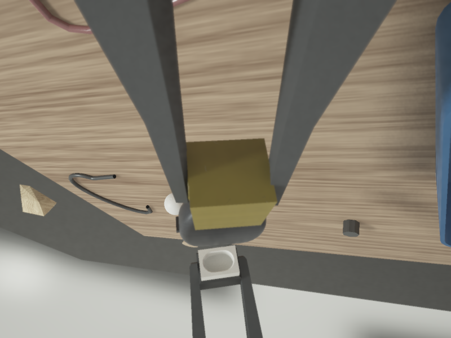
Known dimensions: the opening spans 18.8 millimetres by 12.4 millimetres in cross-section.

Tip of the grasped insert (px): [219, 239]
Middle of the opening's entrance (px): [218, 261]
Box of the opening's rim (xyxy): [203, 251, 233, 271]
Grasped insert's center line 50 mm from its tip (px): [225, 201]
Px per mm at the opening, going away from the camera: 1.5
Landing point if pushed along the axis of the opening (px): [219, 256]
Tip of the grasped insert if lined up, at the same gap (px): [218, 244]

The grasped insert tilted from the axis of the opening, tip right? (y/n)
No

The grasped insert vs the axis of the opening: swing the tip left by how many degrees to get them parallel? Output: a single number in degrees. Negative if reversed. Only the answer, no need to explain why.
-3

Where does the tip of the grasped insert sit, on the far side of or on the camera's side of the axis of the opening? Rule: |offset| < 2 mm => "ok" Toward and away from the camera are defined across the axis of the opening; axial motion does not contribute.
Far side

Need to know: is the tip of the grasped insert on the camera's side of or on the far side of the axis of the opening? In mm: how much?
Far side, 3 mm

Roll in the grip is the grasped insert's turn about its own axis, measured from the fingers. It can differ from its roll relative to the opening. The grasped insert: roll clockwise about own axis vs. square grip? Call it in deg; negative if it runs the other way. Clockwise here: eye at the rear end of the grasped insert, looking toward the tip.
-8

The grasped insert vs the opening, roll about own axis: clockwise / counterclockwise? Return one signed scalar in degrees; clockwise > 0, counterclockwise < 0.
+2

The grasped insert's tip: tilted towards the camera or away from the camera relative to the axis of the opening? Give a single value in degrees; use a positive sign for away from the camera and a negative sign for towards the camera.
+2

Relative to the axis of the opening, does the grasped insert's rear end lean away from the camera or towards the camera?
Towards
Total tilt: 4 deg
